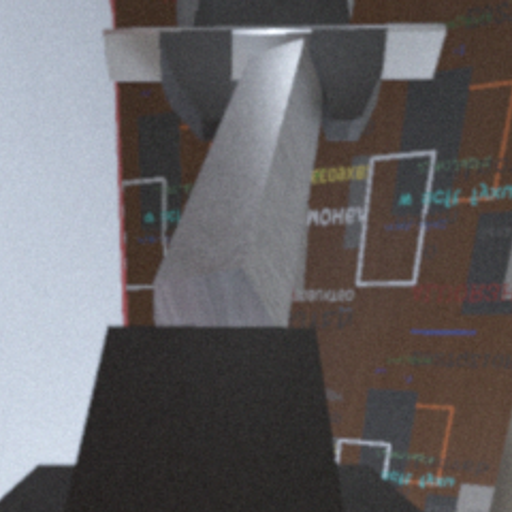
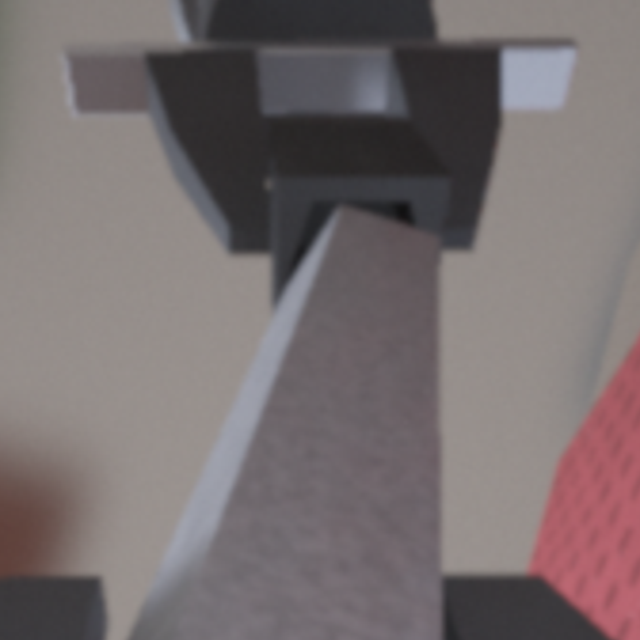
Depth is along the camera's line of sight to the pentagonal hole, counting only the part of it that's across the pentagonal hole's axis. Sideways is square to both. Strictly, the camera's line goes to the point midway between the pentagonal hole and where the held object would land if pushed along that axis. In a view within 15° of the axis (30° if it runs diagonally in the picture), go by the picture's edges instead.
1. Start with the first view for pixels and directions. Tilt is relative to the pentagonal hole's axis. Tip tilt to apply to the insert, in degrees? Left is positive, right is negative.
-9°
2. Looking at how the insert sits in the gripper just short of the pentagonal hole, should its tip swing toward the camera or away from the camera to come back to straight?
Its tip should swing 2° toward the camera.
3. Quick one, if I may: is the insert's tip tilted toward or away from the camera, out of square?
Away
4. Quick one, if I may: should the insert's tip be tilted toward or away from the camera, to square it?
Toward
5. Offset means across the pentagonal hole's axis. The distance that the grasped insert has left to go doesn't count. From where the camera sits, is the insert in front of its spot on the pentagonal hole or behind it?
in front
